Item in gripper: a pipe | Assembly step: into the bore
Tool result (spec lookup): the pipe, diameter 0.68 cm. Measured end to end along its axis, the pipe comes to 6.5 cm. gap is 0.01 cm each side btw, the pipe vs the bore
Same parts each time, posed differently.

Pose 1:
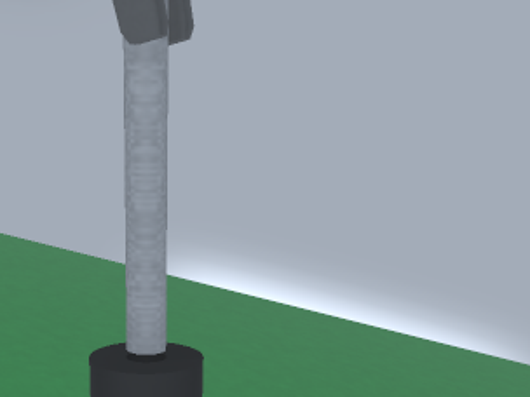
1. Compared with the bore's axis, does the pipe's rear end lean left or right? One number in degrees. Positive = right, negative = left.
0
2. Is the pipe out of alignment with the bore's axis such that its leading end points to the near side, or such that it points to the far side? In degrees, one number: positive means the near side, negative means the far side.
0
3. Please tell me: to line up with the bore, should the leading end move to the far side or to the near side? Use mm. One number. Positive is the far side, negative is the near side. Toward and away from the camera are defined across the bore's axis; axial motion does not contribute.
0
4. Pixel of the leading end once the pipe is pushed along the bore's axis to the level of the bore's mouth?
(146, 356)

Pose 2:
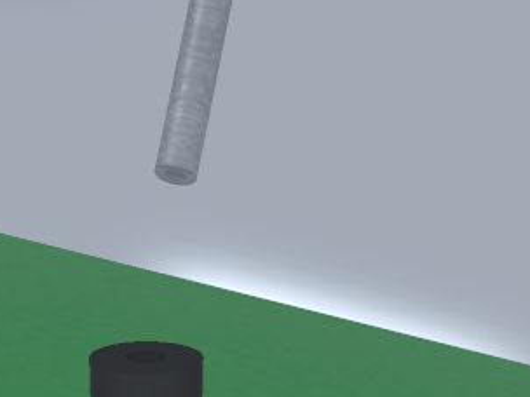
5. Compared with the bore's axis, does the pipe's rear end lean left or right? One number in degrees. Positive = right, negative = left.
11
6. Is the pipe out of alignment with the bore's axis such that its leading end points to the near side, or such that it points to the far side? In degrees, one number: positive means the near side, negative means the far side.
30
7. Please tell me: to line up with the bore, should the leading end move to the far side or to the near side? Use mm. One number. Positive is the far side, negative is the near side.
2
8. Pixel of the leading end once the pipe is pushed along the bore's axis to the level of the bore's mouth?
(173, 360)
